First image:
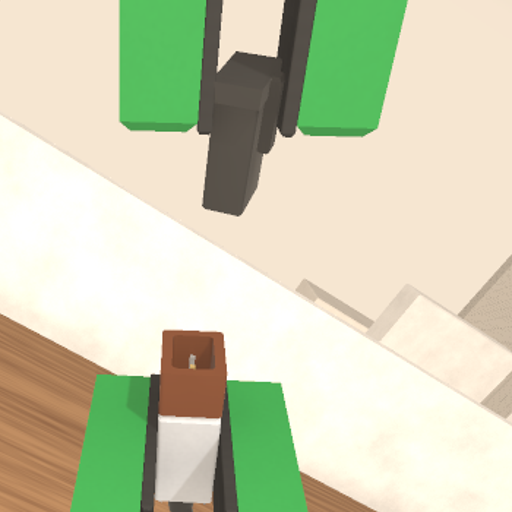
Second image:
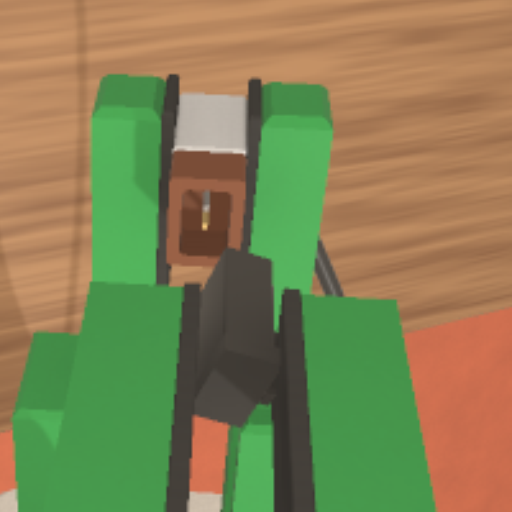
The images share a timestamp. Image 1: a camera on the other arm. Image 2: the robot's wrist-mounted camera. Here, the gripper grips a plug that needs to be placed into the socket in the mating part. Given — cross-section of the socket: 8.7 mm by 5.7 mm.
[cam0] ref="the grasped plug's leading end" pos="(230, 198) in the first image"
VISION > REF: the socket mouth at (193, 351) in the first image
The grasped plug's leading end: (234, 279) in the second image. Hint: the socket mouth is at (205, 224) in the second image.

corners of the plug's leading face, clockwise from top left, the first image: (220, 179), (258, 187), (240, 218), (200, 209)
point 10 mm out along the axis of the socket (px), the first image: (199, 283)
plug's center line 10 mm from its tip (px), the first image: (242, 113)
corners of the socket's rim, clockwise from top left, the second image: (182, 189), (232, 192), (227, 257), (178, 254)
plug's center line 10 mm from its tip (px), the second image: (233, 353)
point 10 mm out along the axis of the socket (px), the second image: (202, 271)
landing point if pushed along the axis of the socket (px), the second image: (236, 186)
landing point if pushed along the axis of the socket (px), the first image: (215, 334)
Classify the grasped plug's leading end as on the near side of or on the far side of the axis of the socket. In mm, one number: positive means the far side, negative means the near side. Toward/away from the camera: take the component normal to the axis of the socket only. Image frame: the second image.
-5.0
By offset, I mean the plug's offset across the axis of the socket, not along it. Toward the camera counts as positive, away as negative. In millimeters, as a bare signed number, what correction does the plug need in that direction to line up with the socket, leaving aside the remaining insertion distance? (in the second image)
-5.0
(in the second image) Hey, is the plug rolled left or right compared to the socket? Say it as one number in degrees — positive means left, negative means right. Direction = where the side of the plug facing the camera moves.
-18
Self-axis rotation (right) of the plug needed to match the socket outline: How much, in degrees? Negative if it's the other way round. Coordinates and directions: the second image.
-18
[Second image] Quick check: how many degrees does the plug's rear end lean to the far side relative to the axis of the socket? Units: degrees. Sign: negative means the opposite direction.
+10
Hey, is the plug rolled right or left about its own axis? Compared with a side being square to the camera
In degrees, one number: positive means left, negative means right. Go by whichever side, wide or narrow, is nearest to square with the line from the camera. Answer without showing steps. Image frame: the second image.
-22
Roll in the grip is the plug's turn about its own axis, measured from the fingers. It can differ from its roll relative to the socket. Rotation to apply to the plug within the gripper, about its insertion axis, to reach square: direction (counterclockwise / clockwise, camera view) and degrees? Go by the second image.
counterclockwise, 18°
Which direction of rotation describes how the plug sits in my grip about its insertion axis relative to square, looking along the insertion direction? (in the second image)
Clockwise
